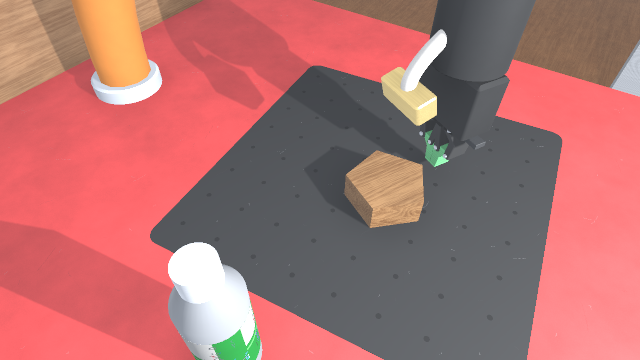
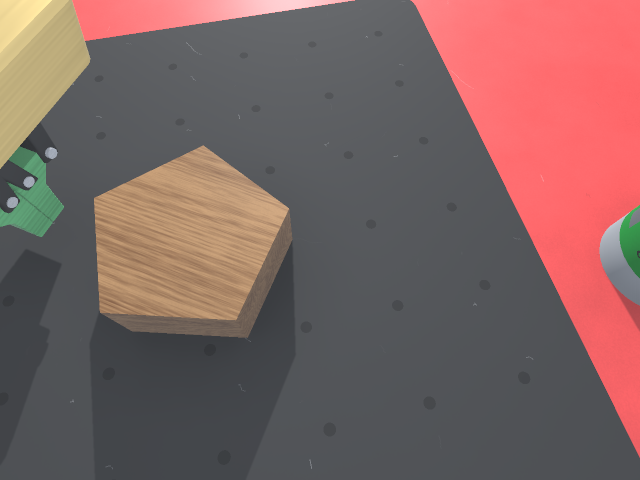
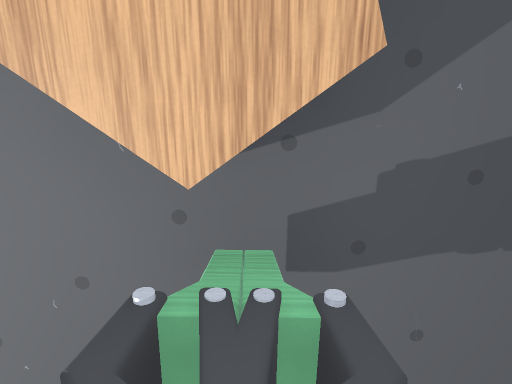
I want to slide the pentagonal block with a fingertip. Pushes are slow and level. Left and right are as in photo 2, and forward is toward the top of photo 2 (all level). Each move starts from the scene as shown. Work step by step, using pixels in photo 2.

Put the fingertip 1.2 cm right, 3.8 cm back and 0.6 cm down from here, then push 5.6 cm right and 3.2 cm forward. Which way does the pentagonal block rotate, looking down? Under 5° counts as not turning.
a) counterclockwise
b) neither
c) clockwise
Center of mass: [195, 247]
Path: [45, 297] to [184, 232]
Looking along the push, its line passes 1.3 cm left of the center of mass.
Pushing on the left turns it clockwise.
Answer: c

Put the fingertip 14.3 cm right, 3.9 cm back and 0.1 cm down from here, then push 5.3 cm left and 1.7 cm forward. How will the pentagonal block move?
Center of mass: [195, 247]
Path: [347, 298] to [226, 261]
Looking along the push, its line passes 0.1 cm left of the center of mass.
That leaves almost no lever to turn it.
Answer: It slides along with almost no turn.

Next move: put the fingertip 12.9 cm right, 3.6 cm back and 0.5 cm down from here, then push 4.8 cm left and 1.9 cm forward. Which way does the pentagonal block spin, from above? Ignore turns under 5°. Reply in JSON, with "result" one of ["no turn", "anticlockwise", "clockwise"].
Center of mass: [195, 247]
Path: [315, 294] to [209, 254]
Looking along the push, its line passes 0.1 cm right of the center of mass.
That leaves almost no lever to turn it.
Answer: {"result": "no turn"}
